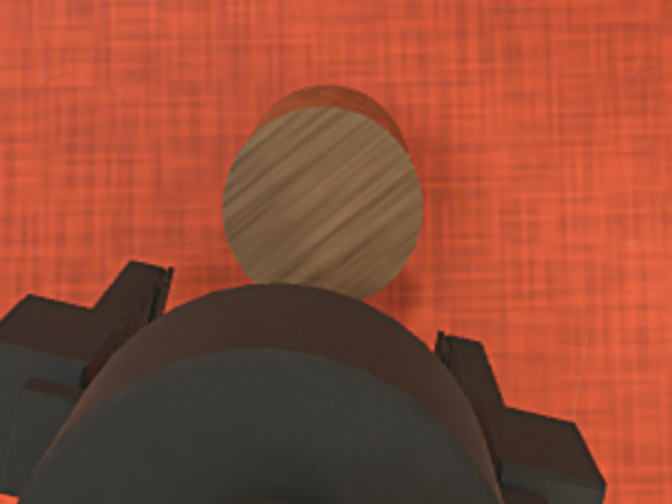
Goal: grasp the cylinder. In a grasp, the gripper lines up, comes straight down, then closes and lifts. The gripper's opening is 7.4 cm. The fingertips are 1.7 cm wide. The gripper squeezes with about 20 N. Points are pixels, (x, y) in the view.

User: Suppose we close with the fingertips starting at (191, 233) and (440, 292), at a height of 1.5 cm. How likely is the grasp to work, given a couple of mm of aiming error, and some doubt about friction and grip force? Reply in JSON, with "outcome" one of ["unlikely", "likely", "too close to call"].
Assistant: {"outcome": "too close to call"}
